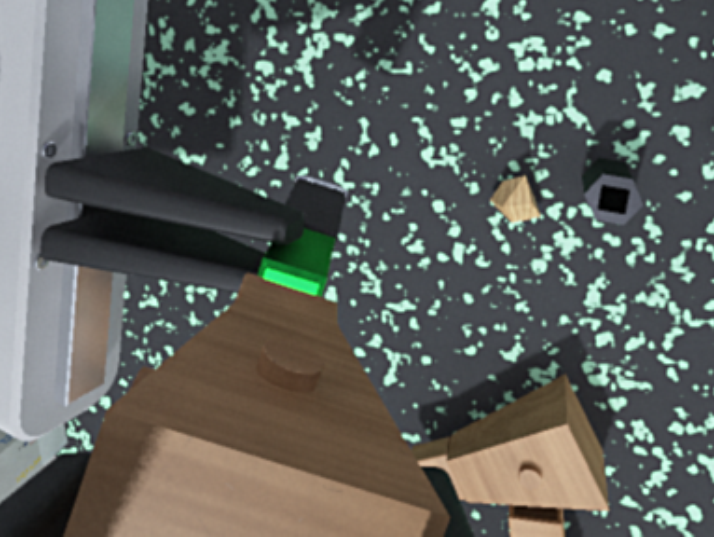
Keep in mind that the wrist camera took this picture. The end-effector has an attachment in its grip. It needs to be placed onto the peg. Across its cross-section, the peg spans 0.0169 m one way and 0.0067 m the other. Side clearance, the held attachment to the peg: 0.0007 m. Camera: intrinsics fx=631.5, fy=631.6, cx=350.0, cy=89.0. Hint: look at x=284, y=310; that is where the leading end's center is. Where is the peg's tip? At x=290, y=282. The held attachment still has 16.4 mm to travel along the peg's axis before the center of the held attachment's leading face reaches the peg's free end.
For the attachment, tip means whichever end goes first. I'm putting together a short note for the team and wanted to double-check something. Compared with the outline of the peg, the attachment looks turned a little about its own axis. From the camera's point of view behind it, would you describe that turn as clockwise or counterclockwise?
Clockwise
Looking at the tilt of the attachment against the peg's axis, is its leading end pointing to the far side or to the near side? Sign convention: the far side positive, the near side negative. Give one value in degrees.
8
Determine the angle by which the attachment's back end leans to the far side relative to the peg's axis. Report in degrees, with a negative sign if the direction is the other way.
-8
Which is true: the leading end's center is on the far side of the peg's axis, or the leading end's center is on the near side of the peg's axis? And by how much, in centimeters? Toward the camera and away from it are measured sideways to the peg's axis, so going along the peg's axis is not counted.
Near side, 0.2 cm
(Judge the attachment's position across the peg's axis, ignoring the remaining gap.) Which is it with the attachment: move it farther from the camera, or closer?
Move it farther from the camera, 2 mm.
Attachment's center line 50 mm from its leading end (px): x=258, y=451
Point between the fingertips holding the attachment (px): x=251, y=497
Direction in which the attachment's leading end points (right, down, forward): [-0.03, -0.06, 1.00]
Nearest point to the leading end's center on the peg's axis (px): x=279, y=317
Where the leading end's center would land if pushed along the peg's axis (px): x=294, y=276
